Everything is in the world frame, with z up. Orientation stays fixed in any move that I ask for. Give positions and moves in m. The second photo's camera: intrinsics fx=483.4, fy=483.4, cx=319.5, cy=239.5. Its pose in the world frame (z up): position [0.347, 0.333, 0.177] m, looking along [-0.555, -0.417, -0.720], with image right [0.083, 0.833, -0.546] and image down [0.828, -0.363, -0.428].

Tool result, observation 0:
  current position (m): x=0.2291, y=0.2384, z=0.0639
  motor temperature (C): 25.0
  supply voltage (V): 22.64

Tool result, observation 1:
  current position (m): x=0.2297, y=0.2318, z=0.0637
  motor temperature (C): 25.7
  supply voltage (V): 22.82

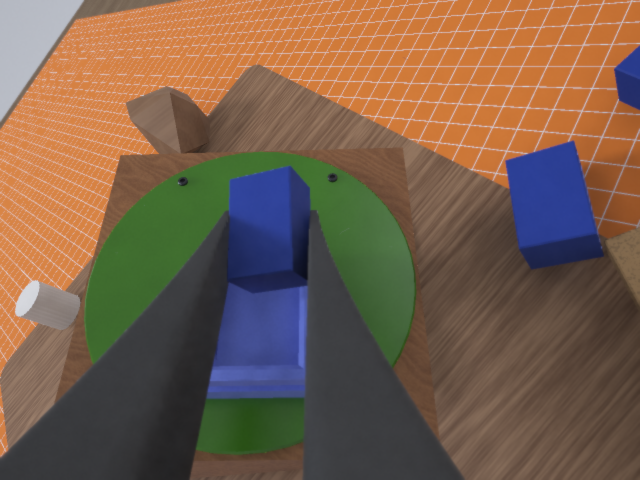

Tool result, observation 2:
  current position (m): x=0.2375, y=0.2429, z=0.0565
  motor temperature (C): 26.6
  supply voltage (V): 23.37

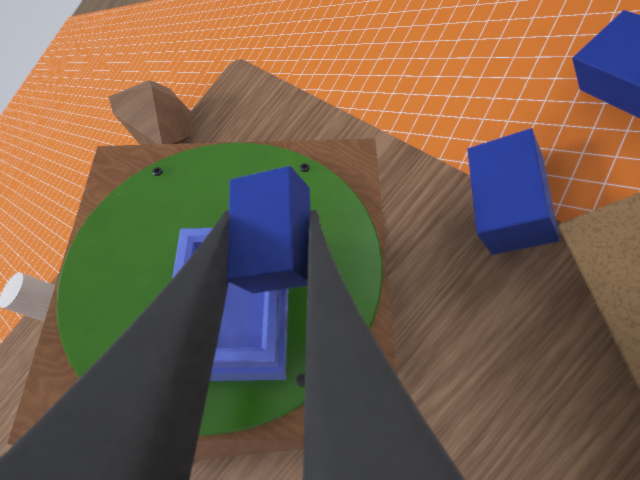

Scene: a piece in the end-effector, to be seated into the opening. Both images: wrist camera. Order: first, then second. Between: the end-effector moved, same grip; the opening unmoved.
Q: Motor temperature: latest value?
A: 26.6 C
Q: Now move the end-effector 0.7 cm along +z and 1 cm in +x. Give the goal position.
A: x=0.2475, y=0.2429, z=0.0635
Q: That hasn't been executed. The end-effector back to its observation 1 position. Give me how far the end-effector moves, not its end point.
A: x=-0.0078, y=-0.0111, z=0.0072
